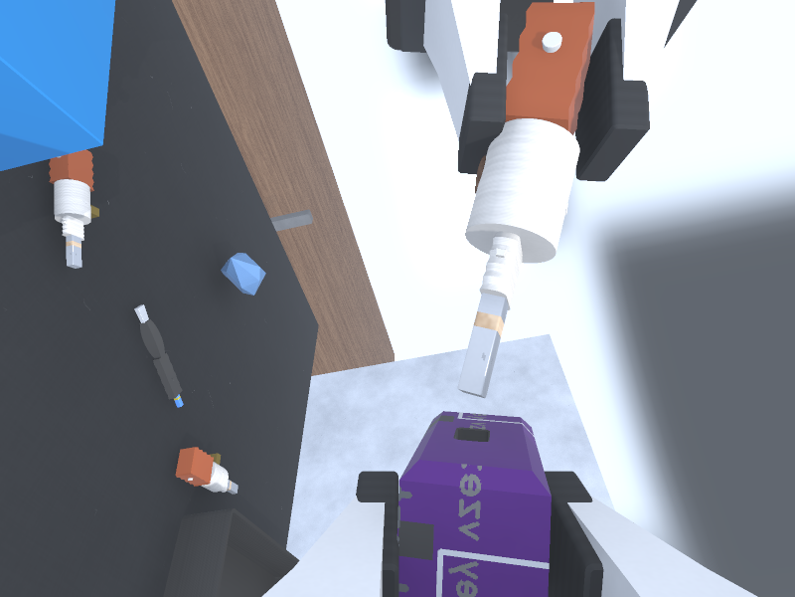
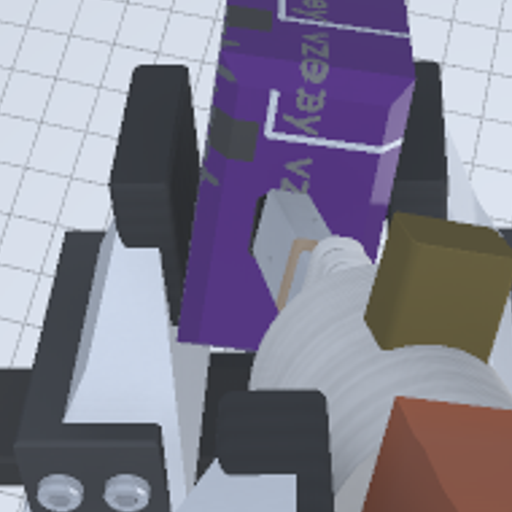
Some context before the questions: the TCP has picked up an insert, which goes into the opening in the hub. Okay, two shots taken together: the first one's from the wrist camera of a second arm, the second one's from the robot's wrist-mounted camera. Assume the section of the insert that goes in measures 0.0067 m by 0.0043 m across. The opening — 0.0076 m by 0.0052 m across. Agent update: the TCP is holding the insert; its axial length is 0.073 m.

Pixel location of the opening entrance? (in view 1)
(472, 434)
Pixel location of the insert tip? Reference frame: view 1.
(471, 393)
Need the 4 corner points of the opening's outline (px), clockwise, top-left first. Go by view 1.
(458, 427), (488, 430), (488, 442), (454, 439)
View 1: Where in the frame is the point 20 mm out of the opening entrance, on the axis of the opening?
(476, 311)
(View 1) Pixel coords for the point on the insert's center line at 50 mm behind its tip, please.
(536, 138)
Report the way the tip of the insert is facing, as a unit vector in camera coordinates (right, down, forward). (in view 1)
[-0.28, 0.94, -0.19]
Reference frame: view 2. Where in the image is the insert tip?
(280, 222)
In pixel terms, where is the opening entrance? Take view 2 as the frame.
(279, 229)
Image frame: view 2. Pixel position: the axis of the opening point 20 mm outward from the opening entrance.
(274, 368)
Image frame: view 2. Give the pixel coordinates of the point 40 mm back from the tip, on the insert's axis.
(405, 469)
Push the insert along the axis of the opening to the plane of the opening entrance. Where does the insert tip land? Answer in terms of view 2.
(282, 188)
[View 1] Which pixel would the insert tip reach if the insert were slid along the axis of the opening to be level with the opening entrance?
(470, 426)
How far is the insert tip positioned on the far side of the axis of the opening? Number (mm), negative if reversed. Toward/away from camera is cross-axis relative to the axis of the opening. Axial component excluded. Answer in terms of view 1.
4.9
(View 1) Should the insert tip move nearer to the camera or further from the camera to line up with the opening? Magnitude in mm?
Nearer, 4.9 mm
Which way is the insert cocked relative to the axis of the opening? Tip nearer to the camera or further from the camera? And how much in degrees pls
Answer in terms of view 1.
Nearer, 13 deg
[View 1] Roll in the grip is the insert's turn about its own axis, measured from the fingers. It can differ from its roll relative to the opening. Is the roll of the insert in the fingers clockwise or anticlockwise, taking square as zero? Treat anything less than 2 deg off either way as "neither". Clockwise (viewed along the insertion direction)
Clockwise
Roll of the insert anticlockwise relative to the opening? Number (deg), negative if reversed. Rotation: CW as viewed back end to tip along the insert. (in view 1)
-8
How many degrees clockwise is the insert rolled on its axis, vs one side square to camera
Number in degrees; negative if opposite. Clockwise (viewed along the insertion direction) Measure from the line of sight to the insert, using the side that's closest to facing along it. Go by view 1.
9
